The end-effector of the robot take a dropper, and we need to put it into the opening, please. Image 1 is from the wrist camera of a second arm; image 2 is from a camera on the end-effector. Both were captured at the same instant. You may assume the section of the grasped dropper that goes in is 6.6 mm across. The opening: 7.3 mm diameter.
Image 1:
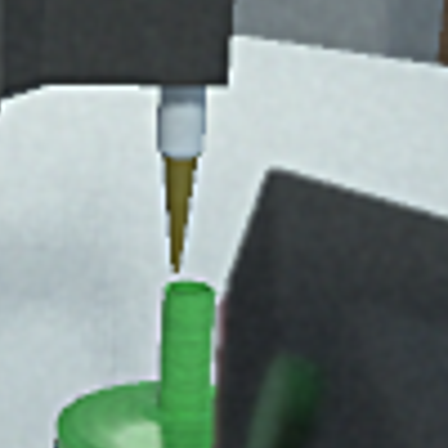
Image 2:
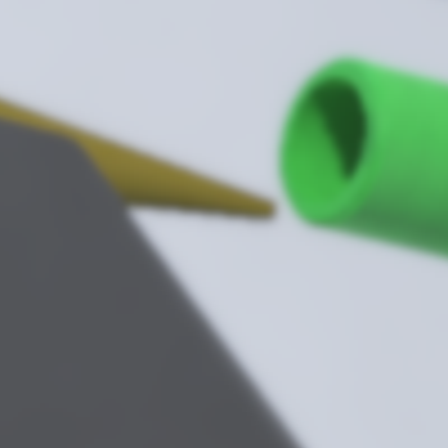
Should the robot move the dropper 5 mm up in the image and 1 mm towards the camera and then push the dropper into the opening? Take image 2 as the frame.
Yes. It's already straight, so go ahead.
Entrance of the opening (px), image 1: (189, 288)
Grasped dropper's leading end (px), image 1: (175, 272)
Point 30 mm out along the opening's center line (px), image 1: (199, 126)
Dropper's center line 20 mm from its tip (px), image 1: (179, 166)
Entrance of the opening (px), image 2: (325, 140)
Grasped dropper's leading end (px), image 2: (271, 211)
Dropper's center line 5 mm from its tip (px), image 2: (192, 192)
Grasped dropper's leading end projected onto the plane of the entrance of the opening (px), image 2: (295, 217)
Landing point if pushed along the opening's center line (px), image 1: (175, 280)
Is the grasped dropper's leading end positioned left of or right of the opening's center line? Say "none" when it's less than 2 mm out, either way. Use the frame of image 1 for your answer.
Left
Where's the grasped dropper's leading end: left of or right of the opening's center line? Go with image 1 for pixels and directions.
Left
